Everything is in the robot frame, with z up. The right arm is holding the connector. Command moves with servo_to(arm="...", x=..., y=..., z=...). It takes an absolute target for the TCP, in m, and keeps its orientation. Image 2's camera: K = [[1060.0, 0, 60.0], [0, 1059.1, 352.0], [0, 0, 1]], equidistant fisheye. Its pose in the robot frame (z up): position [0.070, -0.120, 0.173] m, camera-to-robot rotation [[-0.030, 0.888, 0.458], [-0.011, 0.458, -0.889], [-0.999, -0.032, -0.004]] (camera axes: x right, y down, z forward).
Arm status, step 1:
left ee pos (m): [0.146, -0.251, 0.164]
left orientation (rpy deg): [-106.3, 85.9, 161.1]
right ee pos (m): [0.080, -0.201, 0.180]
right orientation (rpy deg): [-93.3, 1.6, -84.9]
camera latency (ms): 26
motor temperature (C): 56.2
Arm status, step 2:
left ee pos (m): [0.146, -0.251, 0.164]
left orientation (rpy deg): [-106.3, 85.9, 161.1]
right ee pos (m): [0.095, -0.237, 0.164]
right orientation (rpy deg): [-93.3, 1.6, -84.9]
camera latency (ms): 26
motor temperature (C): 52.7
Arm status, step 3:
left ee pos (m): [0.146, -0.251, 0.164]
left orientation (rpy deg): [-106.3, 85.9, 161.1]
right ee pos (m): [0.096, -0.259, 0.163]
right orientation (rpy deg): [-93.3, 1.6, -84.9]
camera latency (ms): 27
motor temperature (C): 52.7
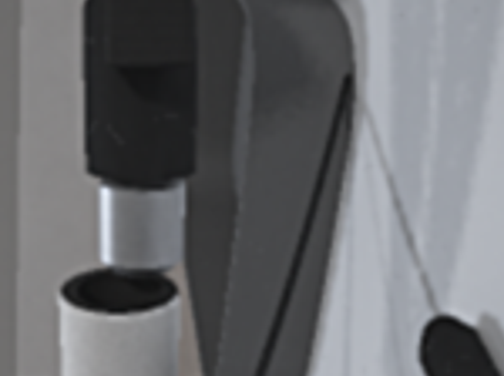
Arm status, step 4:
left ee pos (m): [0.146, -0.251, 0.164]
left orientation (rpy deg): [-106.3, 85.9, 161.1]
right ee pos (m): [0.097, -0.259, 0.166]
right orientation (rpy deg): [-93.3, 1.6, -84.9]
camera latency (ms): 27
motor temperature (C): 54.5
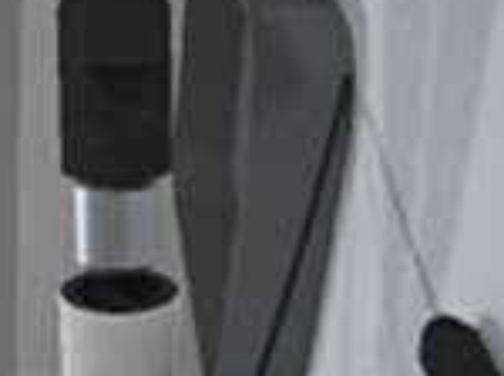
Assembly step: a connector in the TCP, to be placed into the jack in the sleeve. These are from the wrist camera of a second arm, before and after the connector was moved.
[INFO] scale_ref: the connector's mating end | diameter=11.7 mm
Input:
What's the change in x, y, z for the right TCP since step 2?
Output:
[0.002, -0.022, 0.002]
